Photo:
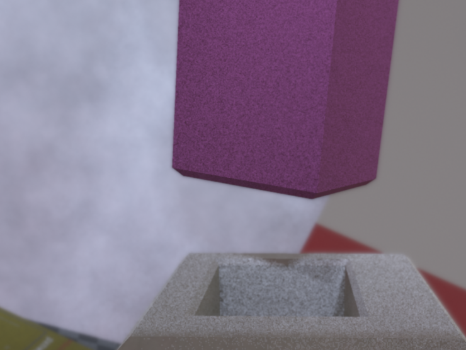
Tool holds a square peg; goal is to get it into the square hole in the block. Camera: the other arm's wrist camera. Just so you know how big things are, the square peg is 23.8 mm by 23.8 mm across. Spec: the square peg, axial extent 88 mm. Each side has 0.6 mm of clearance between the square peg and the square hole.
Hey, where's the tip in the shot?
[280, 181]
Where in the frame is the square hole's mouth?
[279, 283]
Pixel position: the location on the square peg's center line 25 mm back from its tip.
[294, 14]
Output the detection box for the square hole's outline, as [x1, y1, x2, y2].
[192, 259, 361, 314]
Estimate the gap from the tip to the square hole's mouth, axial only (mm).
18.3 mm
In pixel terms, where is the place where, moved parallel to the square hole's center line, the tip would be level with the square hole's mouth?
[280, 289]
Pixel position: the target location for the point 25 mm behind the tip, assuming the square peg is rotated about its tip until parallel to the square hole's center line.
[280, 13]
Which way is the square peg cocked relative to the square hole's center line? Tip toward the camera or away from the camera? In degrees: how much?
Toward, 1 deg
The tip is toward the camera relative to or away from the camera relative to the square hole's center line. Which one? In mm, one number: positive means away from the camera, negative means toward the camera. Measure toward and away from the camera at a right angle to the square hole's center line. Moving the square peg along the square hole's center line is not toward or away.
-3.1
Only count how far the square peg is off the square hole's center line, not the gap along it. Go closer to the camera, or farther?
Farther.
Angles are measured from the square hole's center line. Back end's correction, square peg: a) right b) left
b
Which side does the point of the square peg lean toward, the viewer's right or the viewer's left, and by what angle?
The viewer's left, 5°
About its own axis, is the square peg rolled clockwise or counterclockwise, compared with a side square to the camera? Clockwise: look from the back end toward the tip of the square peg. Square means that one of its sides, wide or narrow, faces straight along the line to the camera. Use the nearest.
Clockwise
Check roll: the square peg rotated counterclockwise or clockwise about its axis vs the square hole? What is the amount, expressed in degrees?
Clockwise, 27 deg
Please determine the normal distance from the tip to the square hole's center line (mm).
3.1 mm
